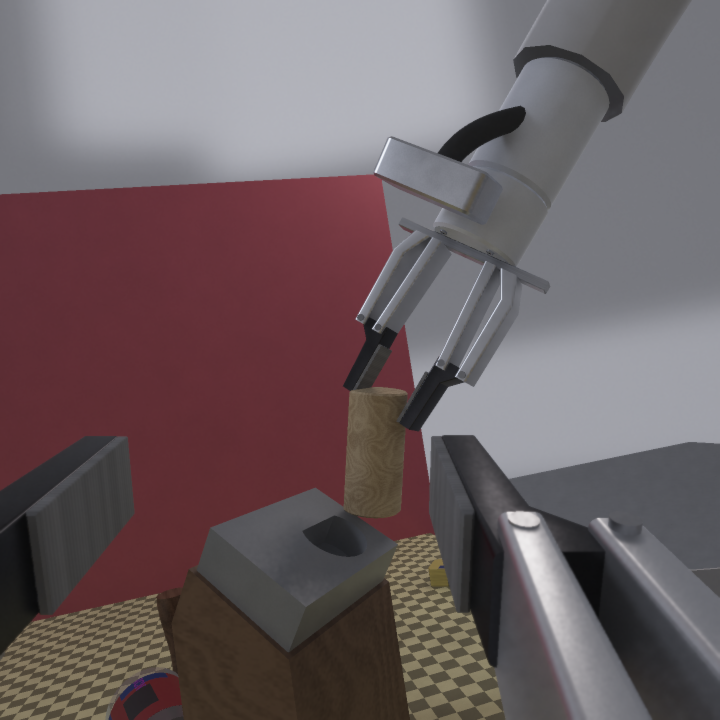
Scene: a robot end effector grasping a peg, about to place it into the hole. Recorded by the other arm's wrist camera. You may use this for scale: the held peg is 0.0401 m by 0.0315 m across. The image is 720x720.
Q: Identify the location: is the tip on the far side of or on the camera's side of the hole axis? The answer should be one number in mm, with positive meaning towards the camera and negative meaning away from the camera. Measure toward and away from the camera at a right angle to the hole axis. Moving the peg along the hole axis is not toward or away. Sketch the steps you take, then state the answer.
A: Tip at (370, 508), hole at (334, 533)
Gap along the axis ≈ 3.6 mm
Pushed straight in, it lands at (369, 512)
Its miss has a component of 32.9 px away from the camera
Scale that way ≈ 0.79 px/mm
Offset = 32.9 / 0.79 = 41.6 mm
Final answer: -41.6
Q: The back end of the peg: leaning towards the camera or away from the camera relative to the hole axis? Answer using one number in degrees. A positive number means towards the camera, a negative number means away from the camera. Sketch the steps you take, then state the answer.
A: If it were straight, the peg would be seen about 63° from end-on
It's seen about 71° from end-on
Its back end leans 71 - 63 = 8° away from the camera, so its tip points towards the camera
Final answer: -8
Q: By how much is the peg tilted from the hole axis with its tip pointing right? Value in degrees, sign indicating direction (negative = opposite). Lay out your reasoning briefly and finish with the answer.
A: Tip at (370, 508)
50 mm back along its center line: (374, 434)
If it were straight, that would be at (397, 442)
The difference has a component of 23.5 px left
At about 1.53 px/mm, that's 23.5 / 1.53 = 15.4 mm
Its back end leans asin(15.4 / 50) = 18° that way, so its tip points right
Final answer: 18
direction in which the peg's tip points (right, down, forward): [-0.05, 1.00, 0.07]
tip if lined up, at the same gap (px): (336, 528)
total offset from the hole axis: 44.4 mm
